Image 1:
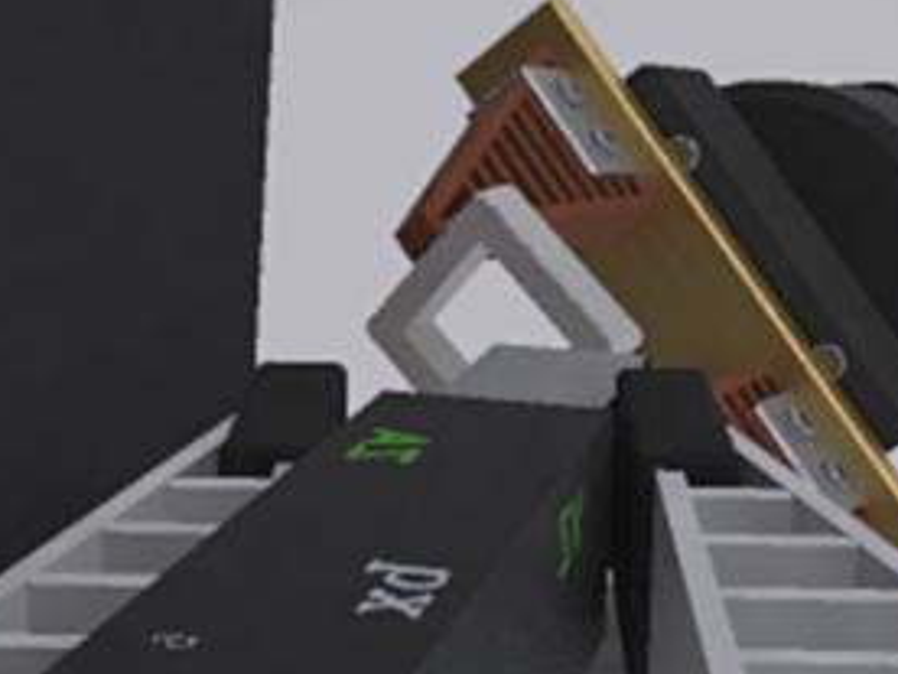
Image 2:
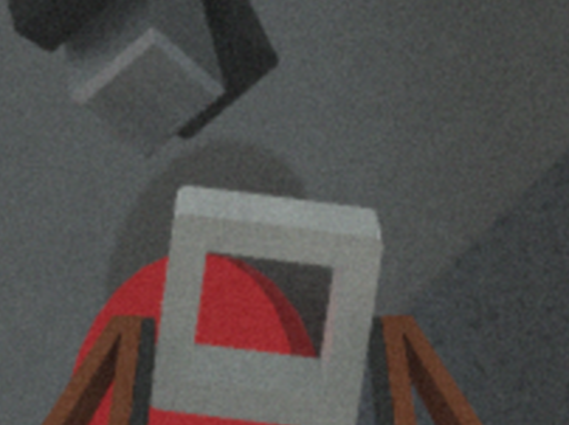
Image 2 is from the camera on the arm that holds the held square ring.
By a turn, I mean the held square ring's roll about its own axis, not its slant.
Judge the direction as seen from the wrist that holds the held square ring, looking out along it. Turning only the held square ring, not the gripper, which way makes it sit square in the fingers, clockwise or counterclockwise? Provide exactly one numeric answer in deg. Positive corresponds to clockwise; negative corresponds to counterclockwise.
-7.7
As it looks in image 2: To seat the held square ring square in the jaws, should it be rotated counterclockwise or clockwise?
Counterclockwise
